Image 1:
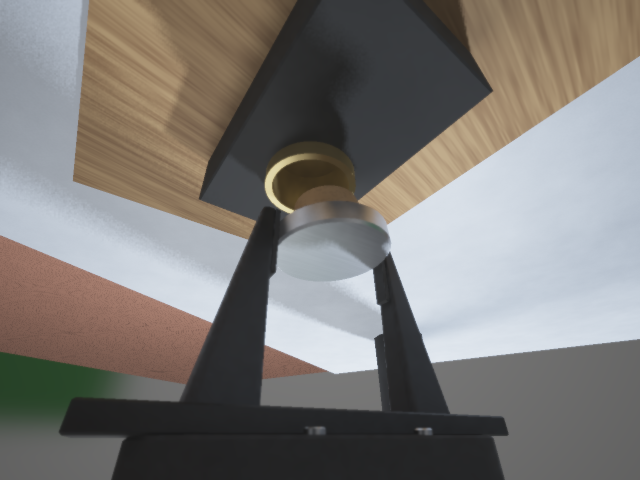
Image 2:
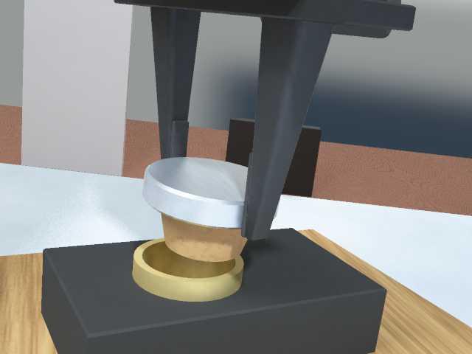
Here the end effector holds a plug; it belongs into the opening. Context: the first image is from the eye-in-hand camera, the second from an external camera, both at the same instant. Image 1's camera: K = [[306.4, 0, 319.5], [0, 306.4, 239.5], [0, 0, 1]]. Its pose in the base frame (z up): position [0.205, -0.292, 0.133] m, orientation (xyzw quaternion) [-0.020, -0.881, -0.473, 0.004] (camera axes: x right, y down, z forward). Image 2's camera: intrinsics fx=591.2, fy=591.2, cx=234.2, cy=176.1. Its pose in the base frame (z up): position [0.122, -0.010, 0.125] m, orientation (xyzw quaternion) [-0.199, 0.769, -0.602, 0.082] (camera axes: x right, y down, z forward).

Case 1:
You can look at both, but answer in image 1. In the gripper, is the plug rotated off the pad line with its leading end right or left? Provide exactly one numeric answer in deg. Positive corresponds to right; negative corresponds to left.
-4
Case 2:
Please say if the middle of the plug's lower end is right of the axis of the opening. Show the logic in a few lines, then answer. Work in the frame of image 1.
Leading end at (326, 207), opening at (310, 188)
Gap along the axis ≈ 8.1 mm
Pushed straight in, it lands at (325, 193)
Its miss has a component of 14.7 px right
Scale that way ≈ 2.22 px/mm
Offset = 14.7 / 2.22 = 6.6 mm
So: Yes
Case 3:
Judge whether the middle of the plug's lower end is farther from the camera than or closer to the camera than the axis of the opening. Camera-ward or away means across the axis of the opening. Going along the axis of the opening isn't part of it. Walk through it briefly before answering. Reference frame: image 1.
Image 1: leading end at (326, 207), opening at (310, 188)
Image 2: leading end at (203, 244), opening at (189, 257)
Let g be the gap along the axis, d the offset away from image 1's camera, and s the offset to the right in image 1
s ≈ 6.6 mm
In image 1 it looks 8.0 mm out along the axis: 0.73 g + 0.68 d - 0.02 s = 8.0
In image 2 it looks 5.1 mm out along the axis: 0.92 g - 0.35 d - 0.18 s = 5.1
Solving: g = 8.1 mm, d = 3.3 mm
So: Farther
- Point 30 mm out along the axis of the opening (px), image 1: (311, 245)
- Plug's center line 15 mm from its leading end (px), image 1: (329, 235)
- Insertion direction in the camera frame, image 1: [-0.03, -0.83, 0.55]
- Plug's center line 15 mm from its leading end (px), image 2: (209, 204)
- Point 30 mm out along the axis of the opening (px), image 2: (197, 179)
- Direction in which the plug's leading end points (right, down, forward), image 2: [-0.16, 0.94, 0.29]
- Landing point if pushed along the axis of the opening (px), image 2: (201, 265)
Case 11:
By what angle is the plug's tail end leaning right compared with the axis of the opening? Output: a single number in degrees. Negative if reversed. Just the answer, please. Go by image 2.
3
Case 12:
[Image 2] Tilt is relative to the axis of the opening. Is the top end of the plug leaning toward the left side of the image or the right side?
Right side
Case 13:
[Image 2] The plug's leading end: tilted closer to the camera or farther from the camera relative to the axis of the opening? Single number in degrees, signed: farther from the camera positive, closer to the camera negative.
2
